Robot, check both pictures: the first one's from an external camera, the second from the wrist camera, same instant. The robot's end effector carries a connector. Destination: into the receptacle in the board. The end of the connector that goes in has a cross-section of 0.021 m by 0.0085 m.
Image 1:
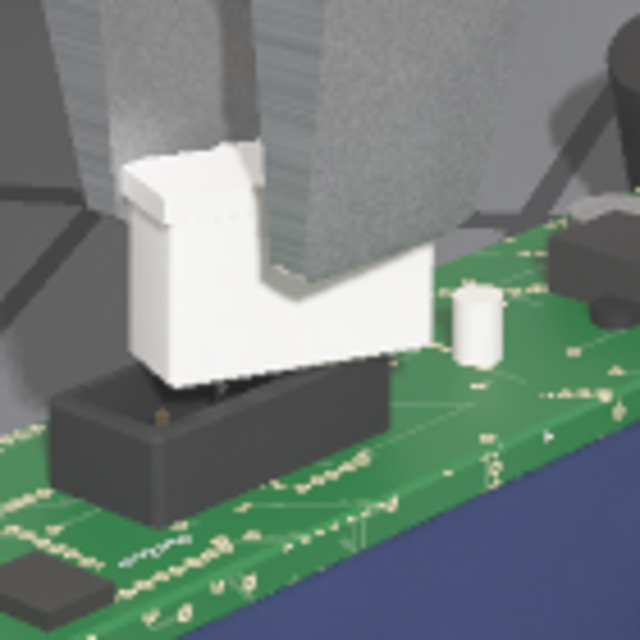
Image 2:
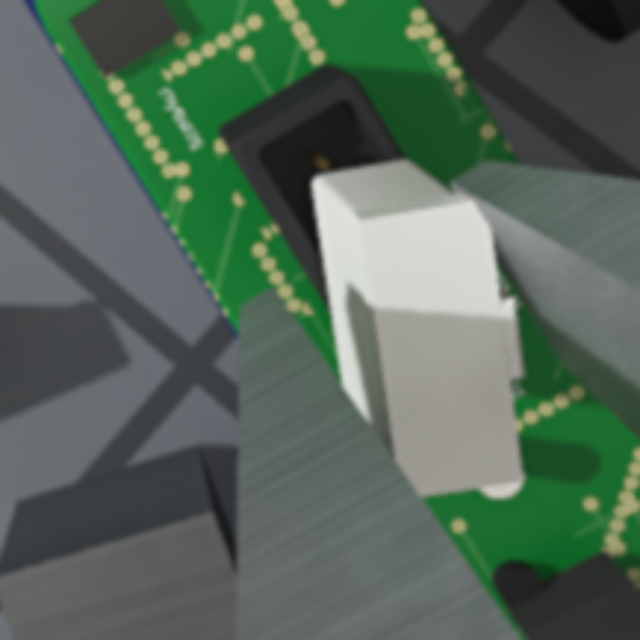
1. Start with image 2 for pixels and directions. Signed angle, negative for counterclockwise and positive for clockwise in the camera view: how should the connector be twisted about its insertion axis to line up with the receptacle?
-21.4°
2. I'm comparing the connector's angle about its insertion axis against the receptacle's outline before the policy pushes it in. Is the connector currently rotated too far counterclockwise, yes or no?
No.
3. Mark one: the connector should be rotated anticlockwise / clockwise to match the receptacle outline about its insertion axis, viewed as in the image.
anticlockwise
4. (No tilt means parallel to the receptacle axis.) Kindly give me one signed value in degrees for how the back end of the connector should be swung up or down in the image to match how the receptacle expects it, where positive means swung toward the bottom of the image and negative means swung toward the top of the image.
-1.6°
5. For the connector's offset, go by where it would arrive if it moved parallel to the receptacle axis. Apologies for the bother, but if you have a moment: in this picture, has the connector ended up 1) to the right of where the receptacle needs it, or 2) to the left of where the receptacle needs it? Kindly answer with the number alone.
1
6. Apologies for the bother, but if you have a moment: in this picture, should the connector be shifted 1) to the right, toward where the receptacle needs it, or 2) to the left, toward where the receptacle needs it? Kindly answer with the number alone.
2
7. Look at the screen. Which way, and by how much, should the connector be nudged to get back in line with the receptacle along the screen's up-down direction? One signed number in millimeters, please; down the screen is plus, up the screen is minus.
-5 mm
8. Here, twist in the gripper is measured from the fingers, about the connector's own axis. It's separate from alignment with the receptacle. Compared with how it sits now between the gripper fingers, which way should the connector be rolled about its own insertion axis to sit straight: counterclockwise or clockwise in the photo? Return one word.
counterclockwise
